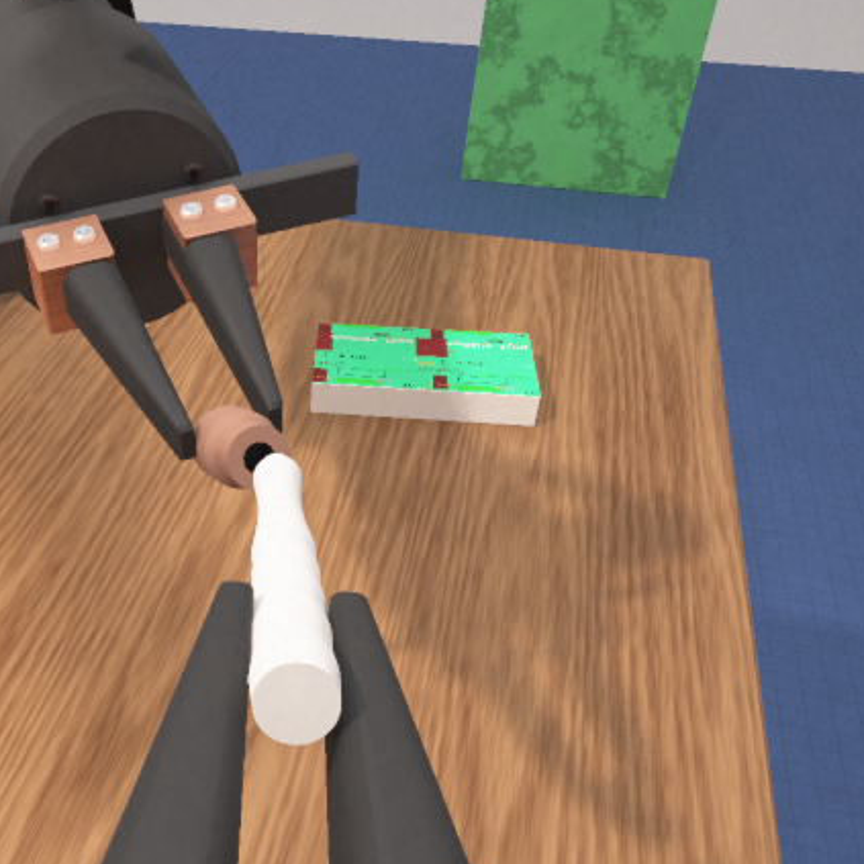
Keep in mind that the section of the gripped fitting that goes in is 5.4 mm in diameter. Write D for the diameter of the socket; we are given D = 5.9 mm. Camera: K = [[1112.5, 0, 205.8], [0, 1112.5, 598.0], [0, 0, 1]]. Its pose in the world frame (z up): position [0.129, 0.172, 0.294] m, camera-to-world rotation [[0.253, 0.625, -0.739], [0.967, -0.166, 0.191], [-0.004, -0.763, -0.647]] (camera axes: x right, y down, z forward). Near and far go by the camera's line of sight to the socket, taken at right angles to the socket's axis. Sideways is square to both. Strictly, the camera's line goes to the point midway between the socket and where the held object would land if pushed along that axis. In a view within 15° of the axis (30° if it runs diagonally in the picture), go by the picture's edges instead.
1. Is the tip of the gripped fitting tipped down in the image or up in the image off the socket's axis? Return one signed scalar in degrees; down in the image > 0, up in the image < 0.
-9
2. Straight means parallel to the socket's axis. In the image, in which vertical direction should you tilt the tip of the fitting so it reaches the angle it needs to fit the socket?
Down
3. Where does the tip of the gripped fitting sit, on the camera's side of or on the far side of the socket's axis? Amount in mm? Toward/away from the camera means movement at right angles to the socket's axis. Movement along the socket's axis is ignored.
1 mm to the camera's side
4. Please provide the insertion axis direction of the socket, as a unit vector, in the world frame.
[-0.91, 0.00, -0.41]
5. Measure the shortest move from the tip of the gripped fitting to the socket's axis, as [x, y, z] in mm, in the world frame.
[0.1, 1.1, -0.2]
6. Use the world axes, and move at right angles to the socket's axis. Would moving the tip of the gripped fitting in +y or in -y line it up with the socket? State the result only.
+y
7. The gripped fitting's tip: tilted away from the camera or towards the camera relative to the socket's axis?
away
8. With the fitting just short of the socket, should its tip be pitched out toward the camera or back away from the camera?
Out toward the camera
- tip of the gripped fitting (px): (276, 469)
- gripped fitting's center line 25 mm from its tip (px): (279, 501)
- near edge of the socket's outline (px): (245, 451)
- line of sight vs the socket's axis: 18°
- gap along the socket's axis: 14 mm
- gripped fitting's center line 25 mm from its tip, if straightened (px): (327, 494)
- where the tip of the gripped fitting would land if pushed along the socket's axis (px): (253, 457)
